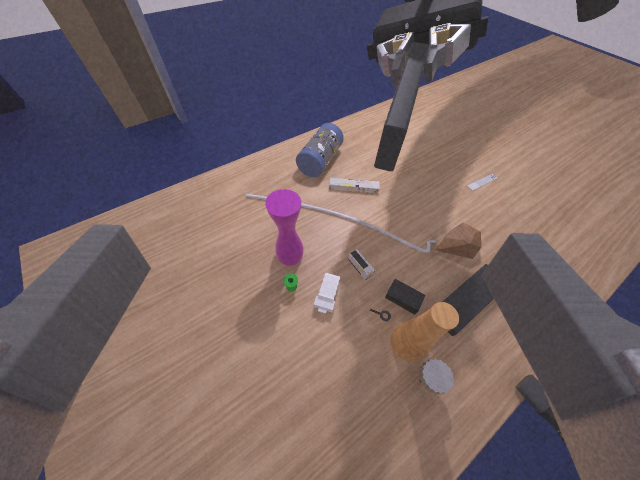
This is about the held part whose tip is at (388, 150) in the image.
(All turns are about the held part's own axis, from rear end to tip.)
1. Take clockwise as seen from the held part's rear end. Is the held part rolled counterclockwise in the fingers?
yes

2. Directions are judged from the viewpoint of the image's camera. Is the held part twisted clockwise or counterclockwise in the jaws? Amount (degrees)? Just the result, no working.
clockwise, 20°

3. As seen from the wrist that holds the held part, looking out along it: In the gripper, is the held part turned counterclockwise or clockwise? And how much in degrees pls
counterclockwise, 20°
